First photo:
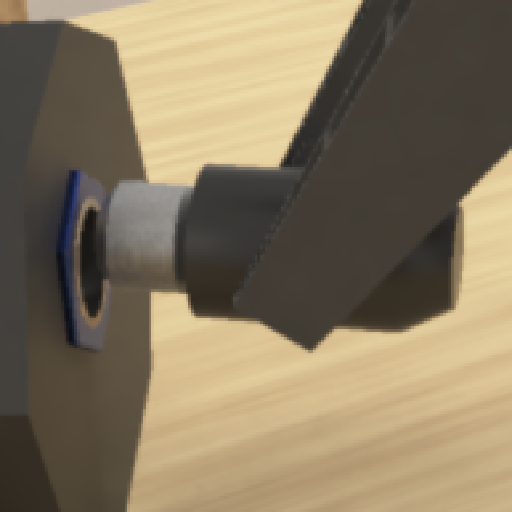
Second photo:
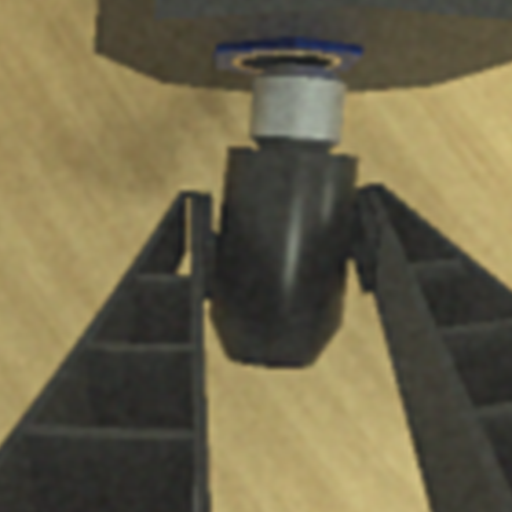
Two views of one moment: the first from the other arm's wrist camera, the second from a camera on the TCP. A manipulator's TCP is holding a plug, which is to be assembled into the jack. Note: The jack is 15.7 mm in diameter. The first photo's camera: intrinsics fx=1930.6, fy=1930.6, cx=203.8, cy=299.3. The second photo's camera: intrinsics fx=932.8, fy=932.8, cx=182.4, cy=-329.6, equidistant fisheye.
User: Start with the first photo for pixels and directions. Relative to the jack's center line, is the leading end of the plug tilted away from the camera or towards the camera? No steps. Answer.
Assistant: away

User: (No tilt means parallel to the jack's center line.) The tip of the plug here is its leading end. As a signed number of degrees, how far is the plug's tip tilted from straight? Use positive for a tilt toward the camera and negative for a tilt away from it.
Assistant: -2°

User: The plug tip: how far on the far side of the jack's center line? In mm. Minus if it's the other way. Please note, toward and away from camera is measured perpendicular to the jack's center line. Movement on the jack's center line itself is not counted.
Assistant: 0.6

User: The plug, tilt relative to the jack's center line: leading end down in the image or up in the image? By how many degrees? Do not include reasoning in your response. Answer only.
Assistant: 5° up

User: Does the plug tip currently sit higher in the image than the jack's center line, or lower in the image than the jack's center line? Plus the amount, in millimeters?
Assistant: 3.9 mm higher

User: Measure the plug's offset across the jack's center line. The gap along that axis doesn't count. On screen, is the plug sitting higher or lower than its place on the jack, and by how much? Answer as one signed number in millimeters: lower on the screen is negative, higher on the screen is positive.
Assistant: +3.9 mm

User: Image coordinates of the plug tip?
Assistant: (105, 234)

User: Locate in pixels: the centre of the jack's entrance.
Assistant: (92, 262)

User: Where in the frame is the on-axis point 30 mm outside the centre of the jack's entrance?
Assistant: (306, 259)

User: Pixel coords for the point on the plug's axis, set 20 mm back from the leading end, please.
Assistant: (245, 243)

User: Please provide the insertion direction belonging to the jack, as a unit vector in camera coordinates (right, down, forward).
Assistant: [-0.98, 0.01, 0.19]

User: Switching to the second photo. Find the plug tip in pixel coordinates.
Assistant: (301, 69)

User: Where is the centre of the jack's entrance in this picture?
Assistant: (286, 62)

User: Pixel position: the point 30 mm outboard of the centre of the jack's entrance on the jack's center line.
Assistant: (282, 239)

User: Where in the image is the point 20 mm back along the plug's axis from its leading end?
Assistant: (289, 189)

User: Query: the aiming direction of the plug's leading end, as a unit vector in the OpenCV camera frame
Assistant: [0.12, -0.84, 0.52]

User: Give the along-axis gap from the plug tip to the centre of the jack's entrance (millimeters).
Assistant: 1.8

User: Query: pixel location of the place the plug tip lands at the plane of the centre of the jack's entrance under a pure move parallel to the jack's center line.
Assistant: (301, 59)

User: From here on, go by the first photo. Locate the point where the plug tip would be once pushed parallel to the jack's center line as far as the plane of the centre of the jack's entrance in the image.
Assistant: (92, 234)

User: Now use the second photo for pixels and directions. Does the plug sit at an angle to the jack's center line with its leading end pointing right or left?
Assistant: right

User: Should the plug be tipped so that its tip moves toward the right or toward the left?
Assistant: Its tip should move toward the left.
